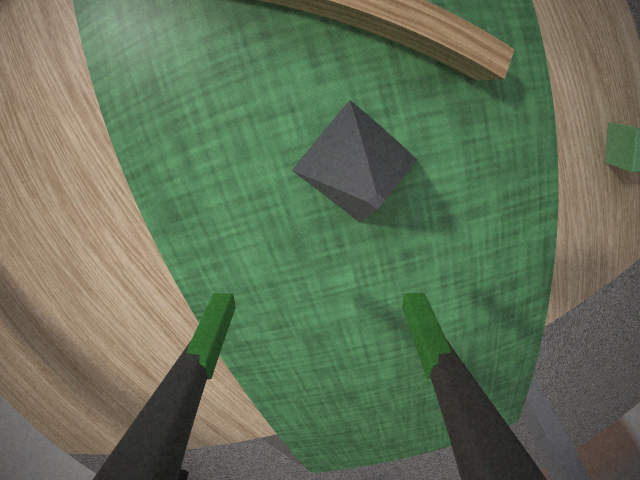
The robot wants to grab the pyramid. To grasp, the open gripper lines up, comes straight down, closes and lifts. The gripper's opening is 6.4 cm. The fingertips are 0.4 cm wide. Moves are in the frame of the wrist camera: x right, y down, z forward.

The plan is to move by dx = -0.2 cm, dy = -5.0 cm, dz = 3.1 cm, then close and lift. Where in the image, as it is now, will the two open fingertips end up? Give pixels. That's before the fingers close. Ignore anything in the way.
[247, 185] and [381, 184]

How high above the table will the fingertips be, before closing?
2.1 cm

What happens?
A finger hits the pyramid on the way in.
